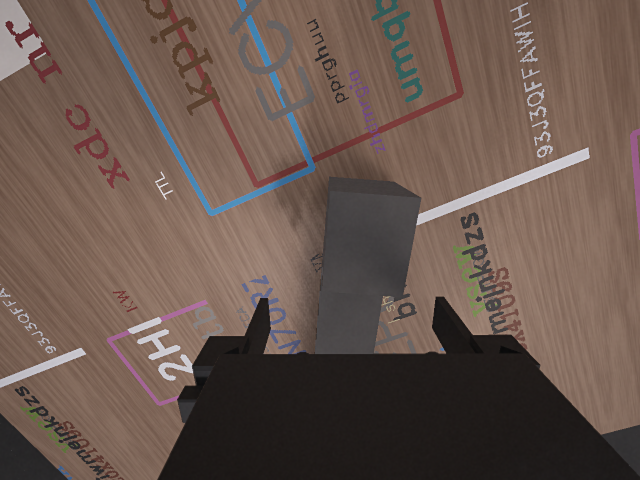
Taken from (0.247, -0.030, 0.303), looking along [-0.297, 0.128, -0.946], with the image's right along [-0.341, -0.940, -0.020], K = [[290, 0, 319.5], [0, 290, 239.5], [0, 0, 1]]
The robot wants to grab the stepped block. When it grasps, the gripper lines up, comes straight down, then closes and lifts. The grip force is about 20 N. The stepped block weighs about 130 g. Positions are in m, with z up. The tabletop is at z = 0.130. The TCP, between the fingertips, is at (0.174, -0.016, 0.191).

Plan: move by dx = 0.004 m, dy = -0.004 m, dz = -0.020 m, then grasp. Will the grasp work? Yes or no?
Yes

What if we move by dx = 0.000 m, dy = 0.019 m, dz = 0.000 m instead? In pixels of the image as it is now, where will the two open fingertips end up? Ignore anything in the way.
(231, 324) and (392, 323)

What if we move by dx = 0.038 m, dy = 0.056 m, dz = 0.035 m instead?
(43, 326) and (270, 325)

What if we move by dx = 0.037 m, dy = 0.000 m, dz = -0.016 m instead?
(245, 228) and (402, 226)

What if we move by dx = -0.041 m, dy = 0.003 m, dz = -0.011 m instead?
(298, 367) and (438, 367)

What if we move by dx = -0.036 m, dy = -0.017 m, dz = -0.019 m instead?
(331, 338) and (467, 338)

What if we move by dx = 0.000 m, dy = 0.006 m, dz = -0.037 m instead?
(272, 279) and (400, 278)

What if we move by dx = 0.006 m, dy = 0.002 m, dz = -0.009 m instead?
(264, 294) and (419, 292)

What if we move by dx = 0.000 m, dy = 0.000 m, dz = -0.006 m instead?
(272, 306) and (428, 304)
